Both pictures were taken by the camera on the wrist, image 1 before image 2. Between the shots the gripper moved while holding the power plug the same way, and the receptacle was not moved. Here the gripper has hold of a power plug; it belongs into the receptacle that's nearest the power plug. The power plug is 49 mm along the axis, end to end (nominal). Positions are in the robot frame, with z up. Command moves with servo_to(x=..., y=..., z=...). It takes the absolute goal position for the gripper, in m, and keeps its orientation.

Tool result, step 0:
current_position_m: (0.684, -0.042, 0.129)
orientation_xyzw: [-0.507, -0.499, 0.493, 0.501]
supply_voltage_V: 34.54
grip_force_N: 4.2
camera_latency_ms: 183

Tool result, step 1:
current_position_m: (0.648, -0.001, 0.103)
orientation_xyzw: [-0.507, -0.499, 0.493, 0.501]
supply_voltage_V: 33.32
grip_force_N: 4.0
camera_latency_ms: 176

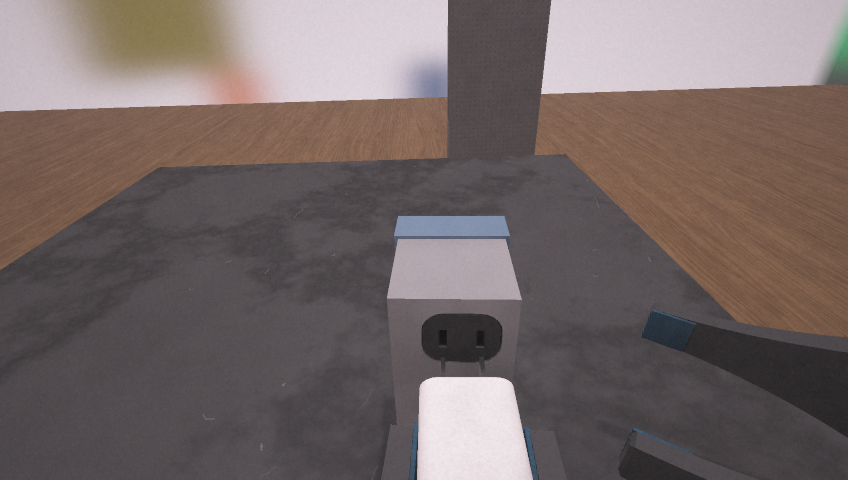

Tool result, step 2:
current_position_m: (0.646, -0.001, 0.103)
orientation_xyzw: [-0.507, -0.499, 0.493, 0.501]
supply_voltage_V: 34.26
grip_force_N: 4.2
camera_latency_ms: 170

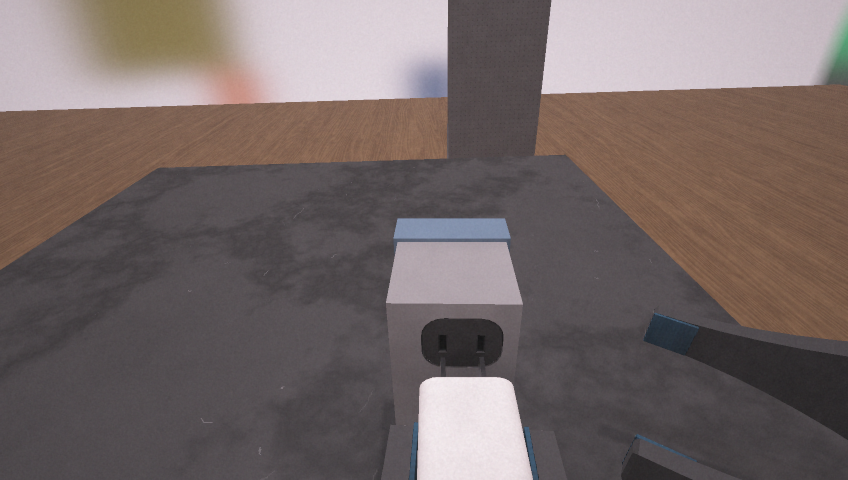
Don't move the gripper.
servo_to(x=0.646, y=-0.001, z=0.103)
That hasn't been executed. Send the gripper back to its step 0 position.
servo_to(x=0.684, y=-0.042, z=0.129)
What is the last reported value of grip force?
4.2 N
